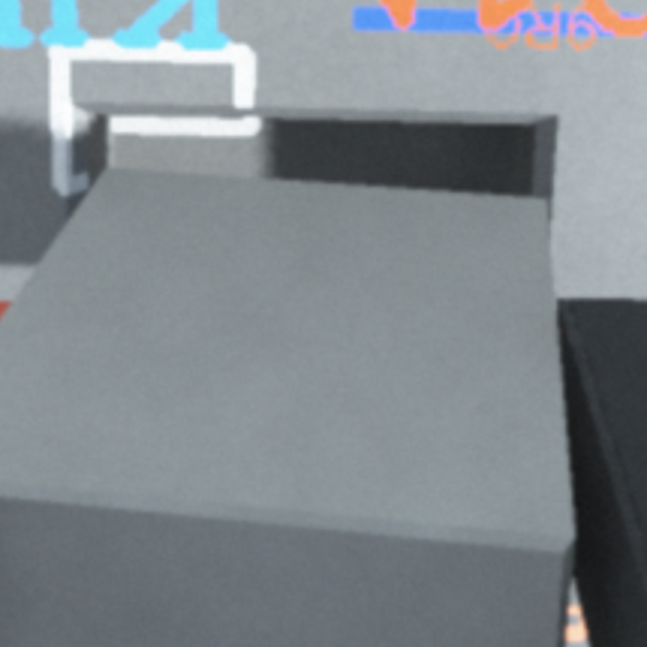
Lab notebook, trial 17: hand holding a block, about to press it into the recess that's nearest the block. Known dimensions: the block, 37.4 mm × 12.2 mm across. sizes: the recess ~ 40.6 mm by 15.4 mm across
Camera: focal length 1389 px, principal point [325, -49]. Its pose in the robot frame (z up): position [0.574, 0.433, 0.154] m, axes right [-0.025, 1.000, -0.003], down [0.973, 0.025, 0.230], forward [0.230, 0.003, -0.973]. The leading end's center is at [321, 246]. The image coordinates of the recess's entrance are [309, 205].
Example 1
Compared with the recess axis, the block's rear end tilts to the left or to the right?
Left
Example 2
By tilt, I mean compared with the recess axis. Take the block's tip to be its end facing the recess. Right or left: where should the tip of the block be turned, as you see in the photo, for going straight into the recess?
left
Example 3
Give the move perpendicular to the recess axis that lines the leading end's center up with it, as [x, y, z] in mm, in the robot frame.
[-0.7, -1.1, 0.0]
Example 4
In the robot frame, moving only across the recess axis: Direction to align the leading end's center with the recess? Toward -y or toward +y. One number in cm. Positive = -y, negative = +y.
+0.1
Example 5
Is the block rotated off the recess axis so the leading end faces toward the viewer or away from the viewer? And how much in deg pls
1° toward
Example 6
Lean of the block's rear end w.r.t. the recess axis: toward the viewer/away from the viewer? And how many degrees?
1° away
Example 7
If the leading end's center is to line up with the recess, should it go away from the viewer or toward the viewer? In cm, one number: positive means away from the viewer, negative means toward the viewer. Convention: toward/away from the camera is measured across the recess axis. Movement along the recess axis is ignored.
-0.1
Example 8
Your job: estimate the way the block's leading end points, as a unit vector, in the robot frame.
[-0.01, 0.12, -0.99]
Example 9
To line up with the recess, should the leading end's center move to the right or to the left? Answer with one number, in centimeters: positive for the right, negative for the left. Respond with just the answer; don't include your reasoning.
-0.1
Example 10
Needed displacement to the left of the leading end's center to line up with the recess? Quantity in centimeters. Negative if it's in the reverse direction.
+0.1
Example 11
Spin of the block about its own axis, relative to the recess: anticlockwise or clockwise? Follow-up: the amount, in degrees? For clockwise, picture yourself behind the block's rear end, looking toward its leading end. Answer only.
0°
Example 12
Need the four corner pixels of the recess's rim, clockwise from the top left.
[84, 119], [539, 130], [529, 289], [86, 278]
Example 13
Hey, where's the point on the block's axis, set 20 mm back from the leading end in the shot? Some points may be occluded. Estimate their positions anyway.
[287, 369]
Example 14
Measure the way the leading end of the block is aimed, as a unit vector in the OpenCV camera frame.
[0.12, -0.24, 0.96]
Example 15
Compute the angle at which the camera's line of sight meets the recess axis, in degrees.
24
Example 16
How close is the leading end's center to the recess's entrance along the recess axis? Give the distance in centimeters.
0.7 cm
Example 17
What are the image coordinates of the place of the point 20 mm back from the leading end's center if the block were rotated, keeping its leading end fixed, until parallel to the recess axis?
[320, 367]
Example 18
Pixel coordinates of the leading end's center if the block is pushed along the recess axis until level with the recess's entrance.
[321, 213]
